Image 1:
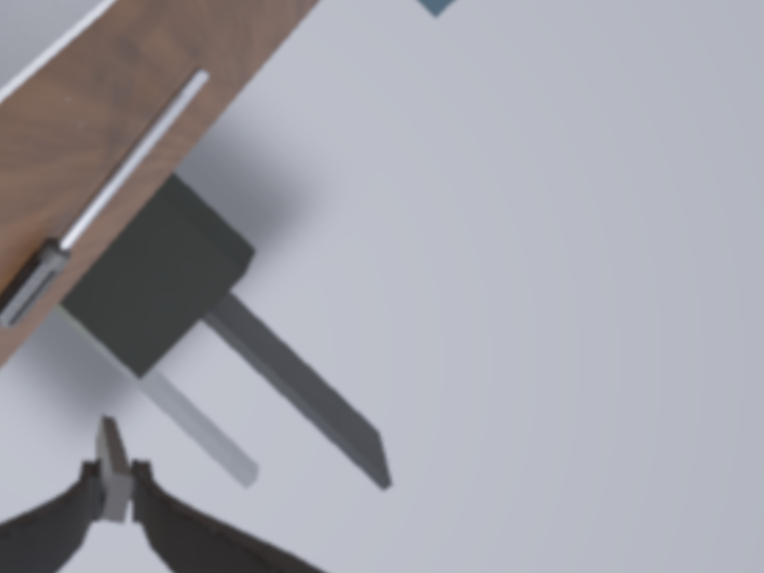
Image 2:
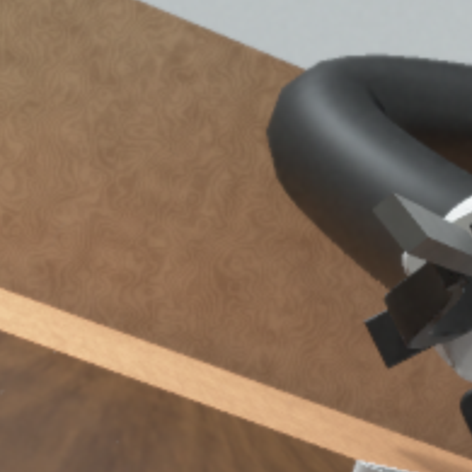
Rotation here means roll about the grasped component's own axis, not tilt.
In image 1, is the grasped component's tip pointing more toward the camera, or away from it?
Away

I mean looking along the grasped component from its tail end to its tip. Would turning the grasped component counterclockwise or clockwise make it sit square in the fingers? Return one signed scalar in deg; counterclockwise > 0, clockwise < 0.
12.0
